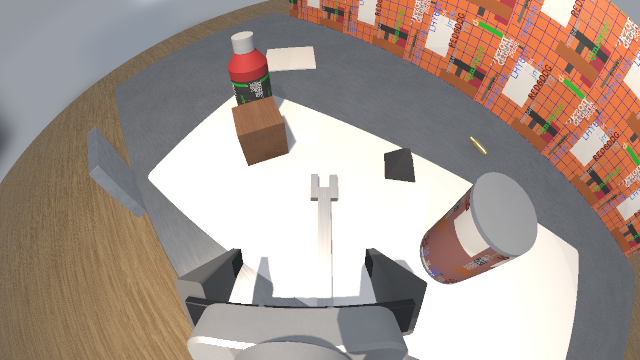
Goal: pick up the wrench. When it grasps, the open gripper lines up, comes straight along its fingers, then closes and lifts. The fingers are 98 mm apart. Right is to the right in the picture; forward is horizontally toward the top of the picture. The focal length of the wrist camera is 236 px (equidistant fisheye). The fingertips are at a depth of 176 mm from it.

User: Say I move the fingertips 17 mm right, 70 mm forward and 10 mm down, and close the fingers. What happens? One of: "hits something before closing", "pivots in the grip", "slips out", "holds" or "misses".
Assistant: misses

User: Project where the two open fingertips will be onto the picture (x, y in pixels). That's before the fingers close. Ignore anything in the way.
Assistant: (273, 188) and (374, 187)

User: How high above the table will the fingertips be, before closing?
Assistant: 50 mm
